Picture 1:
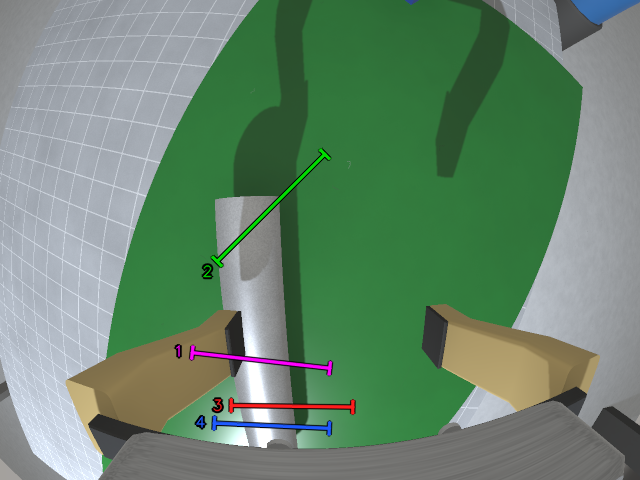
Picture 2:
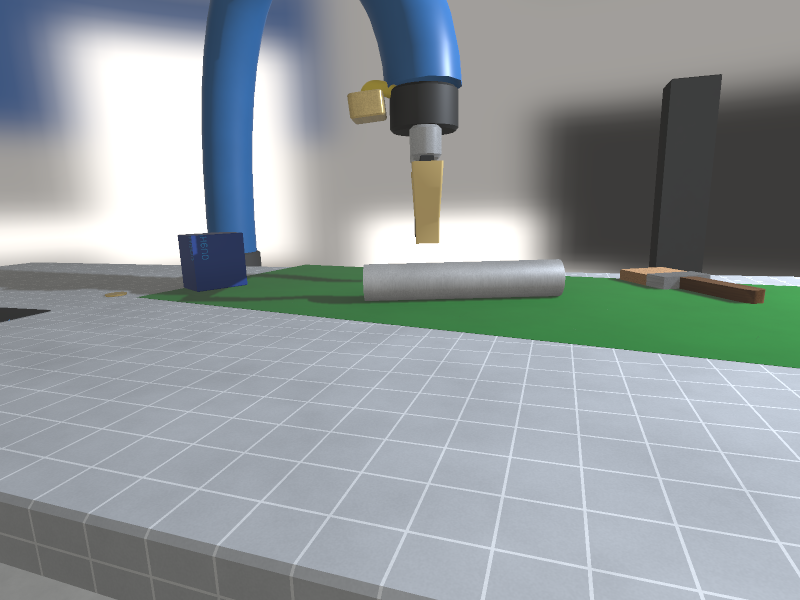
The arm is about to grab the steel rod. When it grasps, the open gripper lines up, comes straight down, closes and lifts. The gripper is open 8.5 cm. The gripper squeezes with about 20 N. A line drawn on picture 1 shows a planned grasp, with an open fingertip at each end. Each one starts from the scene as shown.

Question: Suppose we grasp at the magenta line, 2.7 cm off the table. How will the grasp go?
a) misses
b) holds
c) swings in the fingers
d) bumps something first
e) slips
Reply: e

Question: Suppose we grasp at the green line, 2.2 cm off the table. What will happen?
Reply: A finger hits the steel rod on the way in.
